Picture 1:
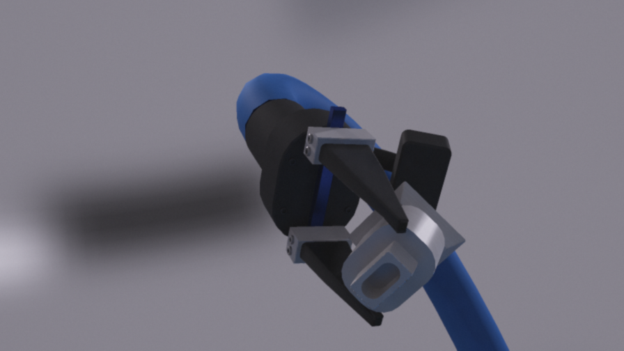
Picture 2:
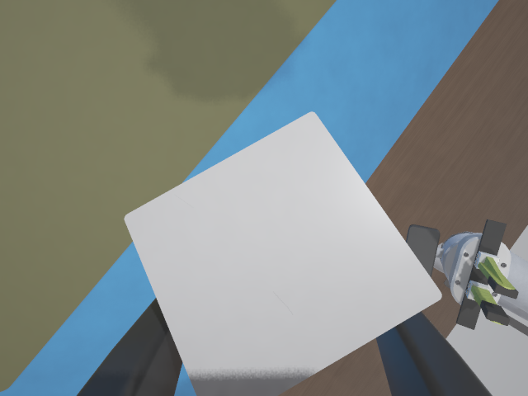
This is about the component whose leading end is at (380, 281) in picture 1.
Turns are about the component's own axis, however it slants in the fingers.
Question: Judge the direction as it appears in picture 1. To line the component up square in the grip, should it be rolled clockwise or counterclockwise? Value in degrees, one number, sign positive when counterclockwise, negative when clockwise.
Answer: 29

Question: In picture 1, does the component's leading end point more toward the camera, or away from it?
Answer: toward
